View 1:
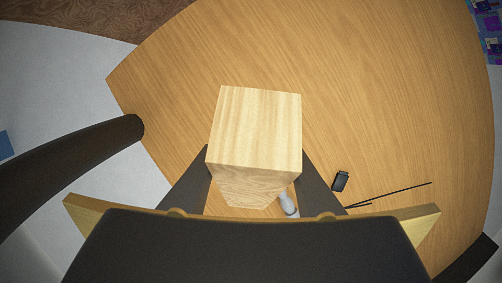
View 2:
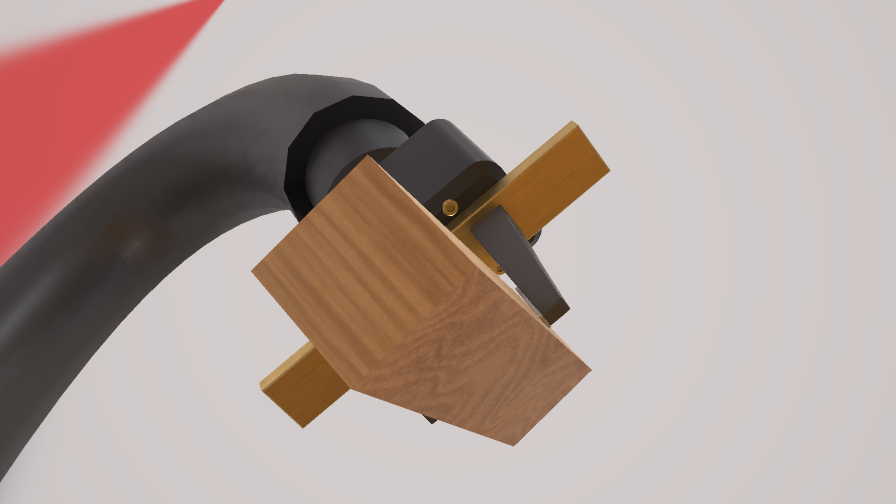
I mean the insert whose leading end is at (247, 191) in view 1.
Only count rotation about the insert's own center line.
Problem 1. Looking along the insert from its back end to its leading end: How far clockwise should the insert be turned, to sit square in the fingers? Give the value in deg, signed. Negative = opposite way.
-4
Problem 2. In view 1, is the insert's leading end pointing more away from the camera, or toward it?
away
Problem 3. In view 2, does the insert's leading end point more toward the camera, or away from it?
toward
